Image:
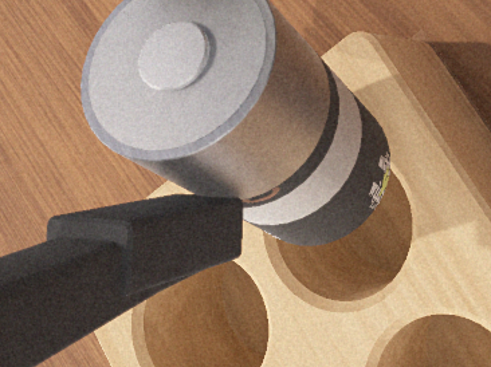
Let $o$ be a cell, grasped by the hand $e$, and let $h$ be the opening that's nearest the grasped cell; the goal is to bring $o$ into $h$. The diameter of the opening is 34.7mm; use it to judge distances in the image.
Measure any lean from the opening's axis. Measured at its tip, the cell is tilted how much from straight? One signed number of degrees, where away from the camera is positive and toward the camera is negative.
+9.8°

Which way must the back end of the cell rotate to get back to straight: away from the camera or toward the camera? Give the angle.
Away from the camera, 9.8°

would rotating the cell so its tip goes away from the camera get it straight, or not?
no

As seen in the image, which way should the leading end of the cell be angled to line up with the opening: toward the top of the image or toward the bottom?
top

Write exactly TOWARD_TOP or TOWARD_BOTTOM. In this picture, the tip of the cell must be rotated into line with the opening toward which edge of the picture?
TOWARD_TOP

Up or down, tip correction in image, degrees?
Up 19.3°

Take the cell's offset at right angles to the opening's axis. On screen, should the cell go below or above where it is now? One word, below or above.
below

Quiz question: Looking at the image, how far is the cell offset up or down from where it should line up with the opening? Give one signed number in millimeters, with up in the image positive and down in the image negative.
+13 mm
